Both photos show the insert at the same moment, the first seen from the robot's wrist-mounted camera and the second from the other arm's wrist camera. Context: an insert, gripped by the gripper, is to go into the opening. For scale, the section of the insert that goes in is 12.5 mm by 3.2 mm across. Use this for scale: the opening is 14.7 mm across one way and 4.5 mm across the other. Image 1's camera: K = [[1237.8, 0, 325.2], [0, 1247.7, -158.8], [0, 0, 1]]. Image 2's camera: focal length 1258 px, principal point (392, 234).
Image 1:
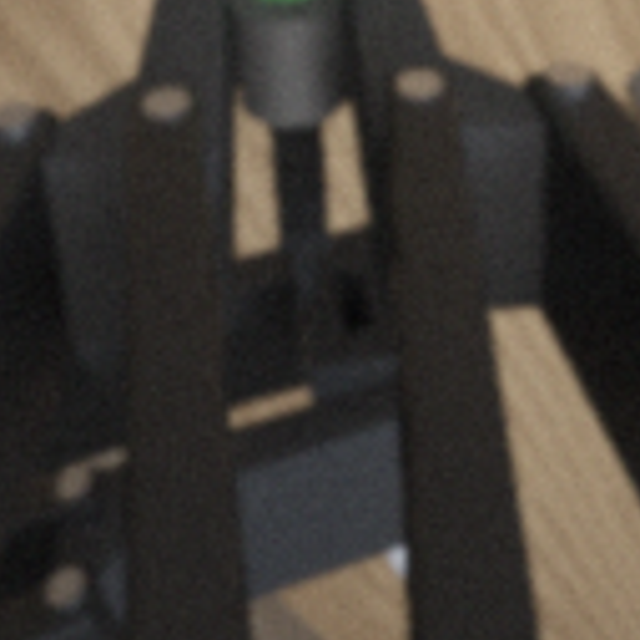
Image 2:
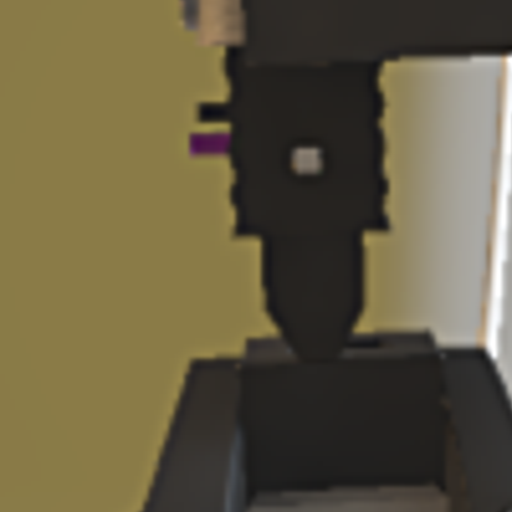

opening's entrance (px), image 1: (353, 300)
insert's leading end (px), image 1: (307, 291)
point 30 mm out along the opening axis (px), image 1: (345, 129)
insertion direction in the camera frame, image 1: [0.05, 0.92, 0.38]
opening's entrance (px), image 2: (340, 344)
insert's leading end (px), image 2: (318, 356)
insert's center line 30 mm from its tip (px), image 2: (307, 110)
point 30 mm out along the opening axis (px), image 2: (330, 109)
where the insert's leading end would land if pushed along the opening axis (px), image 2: (318, 357)
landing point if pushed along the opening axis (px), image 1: (307, 292)

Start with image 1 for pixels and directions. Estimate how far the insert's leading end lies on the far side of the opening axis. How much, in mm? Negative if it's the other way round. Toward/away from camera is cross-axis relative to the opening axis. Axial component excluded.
2.2

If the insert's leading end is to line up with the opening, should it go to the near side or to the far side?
near side

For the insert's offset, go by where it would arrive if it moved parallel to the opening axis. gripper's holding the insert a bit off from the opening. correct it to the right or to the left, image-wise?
to the right

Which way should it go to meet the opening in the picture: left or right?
Right

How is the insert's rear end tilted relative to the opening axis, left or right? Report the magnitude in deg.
0 degrees

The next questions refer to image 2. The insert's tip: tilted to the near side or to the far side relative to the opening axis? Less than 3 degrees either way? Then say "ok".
ok

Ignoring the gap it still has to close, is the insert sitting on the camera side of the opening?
Yes

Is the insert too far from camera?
No
